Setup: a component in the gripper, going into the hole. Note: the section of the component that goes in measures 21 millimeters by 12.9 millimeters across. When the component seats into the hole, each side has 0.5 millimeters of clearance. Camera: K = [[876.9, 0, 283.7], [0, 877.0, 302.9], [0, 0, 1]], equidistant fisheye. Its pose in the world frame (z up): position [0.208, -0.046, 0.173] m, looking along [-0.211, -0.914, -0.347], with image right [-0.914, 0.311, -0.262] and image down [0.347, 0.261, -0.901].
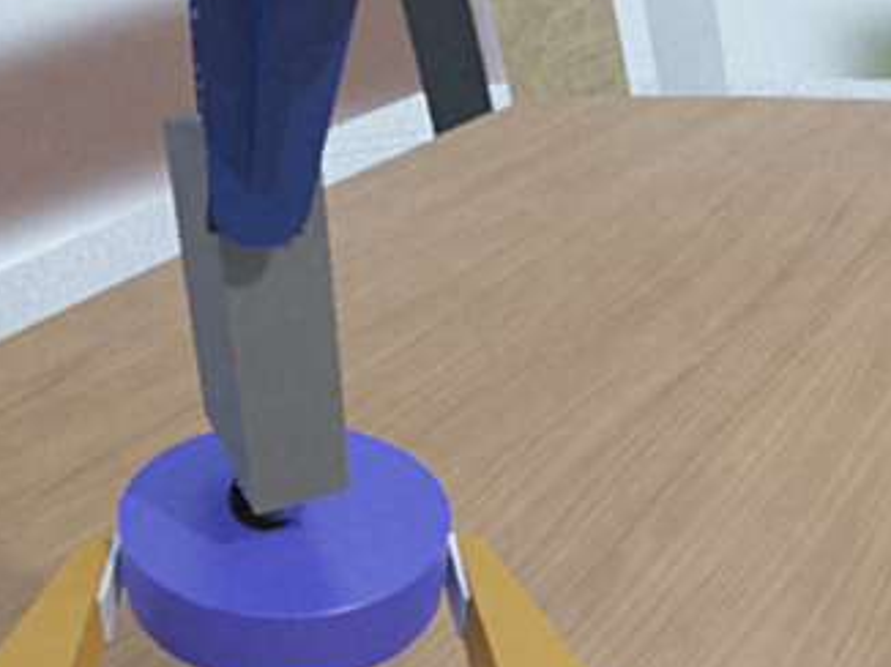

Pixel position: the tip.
[276, 495]
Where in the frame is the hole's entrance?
[265, 495]
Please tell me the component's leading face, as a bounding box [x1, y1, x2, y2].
[246, 472, 307, 520]
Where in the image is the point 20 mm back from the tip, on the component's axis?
[263, 397]
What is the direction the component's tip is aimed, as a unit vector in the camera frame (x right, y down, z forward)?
[0.10, 0.94, 0.34]
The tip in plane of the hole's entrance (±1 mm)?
yes
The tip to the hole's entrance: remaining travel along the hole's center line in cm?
0.09 cm
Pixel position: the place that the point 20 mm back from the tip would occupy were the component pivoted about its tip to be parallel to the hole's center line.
[275, 399]
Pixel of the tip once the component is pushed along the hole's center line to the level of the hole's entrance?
[276, 499]
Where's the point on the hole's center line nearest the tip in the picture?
[265, 491]
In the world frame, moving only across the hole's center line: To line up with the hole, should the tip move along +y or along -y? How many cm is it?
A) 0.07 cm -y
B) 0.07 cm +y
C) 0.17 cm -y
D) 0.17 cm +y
C
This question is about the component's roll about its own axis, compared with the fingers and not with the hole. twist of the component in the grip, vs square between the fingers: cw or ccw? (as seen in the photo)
ccw
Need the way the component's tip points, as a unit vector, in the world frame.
[0.16, -0.03, -0.99]
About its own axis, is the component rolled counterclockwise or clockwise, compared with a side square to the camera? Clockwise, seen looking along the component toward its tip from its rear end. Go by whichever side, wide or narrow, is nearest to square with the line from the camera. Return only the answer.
counterclockwise
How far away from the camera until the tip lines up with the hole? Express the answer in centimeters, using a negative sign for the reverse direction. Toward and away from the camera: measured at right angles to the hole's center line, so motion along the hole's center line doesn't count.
0.12
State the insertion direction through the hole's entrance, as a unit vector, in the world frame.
[0.24, -0.10, -0.96]
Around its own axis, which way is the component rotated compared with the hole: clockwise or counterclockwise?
counterclockwise
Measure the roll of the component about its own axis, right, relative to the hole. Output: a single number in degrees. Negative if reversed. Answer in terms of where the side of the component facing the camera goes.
17
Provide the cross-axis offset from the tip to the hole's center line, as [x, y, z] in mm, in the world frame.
[1.4, -1.7, 0.5]
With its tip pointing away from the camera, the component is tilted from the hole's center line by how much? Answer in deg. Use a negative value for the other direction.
-3
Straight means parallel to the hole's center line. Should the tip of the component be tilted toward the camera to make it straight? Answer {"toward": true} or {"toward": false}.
{"toward": false}
